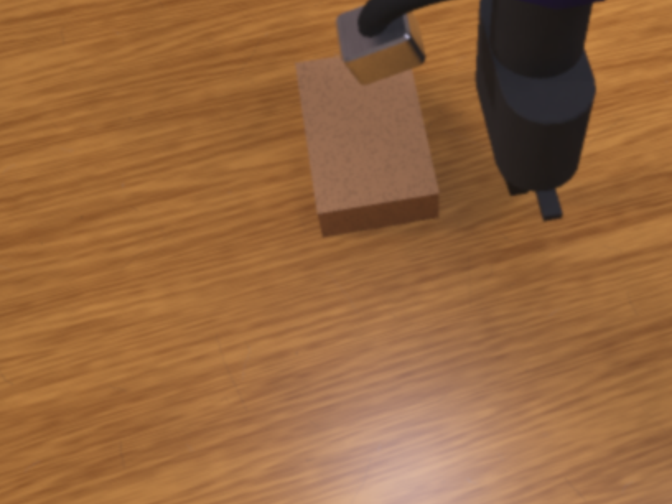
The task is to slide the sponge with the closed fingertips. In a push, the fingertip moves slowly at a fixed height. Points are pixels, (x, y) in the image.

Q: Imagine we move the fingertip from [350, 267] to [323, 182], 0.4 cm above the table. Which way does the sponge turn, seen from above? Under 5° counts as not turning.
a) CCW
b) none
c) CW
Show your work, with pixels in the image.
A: In the image, it goes mostly up.
The center of mass is at [365, 139]. Projected to the push's height, it's at [367, 148].
The push's line passes left of the center of mass.
Pushing up, left of the center of mass, turns it clockwise.
Answer: c
